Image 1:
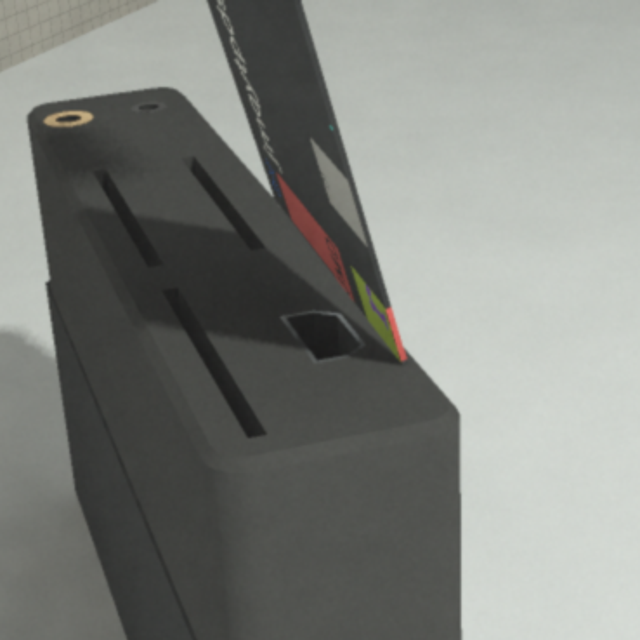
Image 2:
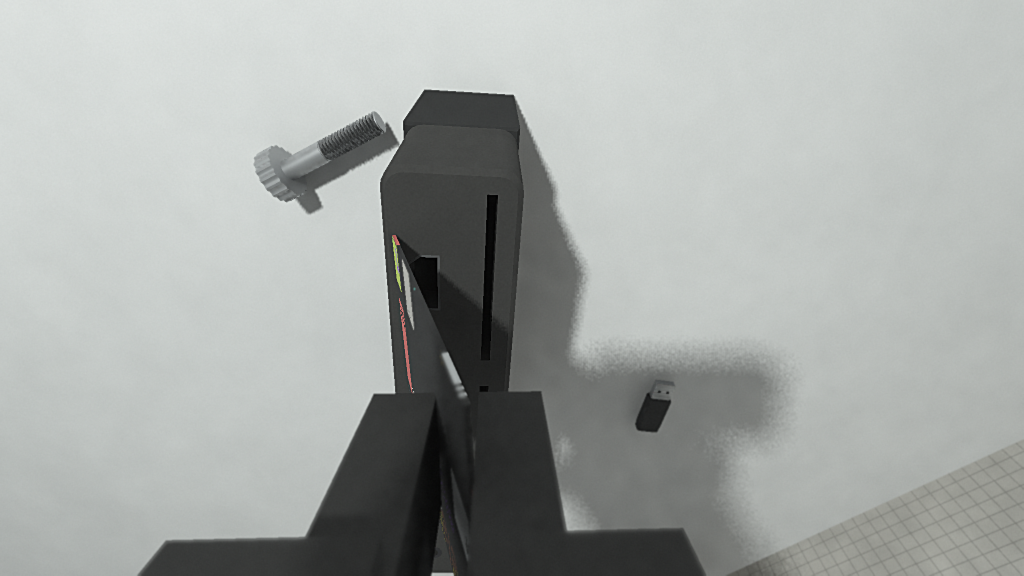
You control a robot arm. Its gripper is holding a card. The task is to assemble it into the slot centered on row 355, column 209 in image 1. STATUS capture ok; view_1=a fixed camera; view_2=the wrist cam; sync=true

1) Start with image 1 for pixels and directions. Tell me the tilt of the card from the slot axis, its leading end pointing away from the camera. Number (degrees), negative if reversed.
+14.7

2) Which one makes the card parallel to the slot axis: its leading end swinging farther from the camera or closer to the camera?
Closer

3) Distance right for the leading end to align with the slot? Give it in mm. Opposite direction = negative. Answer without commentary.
-21

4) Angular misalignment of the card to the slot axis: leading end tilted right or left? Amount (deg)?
12.7 deg right

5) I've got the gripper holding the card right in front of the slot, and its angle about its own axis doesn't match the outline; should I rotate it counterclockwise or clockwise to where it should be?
Rotate it 3.1° clockwise.

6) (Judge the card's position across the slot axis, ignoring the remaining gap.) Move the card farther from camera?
No

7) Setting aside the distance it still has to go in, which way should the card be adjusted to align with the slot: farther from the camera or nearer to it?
Nearer
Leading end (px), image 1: (336, 274)
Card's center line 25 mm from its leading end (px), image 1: (296, 150)
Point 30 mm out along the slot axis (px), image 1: (192, 170)
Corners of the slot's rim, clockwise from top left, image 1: (161, 290), (178, 287), (267, 434), (247, 438)
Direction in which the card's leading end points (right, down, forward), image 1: [0.27, 0.70, 0.66]
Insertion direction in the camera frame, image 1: [0.06, 0.88, 0.47]
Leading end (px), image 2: (403, 323)
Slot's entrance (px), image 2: (488, 285)
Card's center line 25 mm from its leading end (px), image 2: (415, 363)
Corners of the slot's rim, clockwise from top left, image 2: (487, 194), (498, 195), (489, 360), (480, 360)
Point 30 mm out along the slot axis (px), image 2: (487, 348)
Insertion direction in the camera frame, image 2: [-0.03, -0.51, 0.86]
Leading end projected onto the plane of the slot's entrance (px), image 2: (405, 314)
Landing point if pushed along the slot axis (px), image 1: (337, 301)
